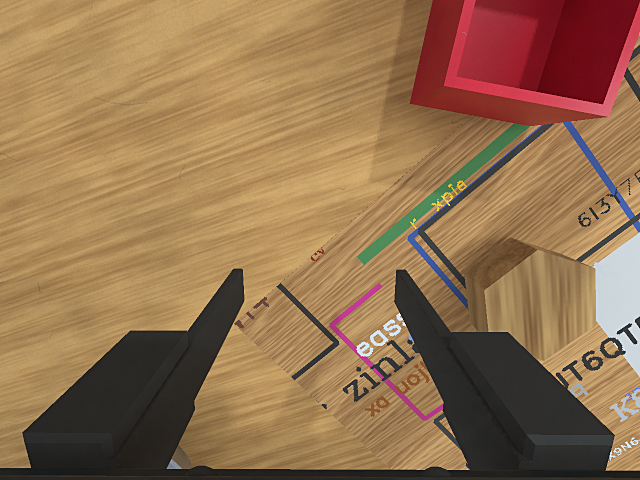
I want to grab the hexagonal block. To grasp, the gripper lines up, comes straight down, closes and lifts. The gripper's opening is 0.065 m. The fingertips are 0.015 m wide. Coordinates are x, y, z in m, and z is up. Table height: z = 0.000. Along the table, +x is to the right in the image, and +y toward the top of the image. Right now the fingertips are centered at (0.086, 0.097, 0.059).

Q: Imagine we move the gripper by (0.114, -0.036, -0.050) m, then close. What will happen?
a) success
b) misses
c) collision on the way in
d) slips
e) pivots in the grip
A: c

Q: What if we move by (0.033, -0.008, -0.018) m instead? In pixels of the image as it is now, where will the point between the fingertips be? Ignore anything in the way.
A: (386, 287)

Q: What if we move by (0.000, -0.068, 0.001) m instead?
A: (319, 419)

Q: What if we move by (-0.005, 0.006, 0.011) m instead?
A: (305, 282)

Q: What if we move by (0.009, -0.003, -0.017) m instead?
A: (338, 277)
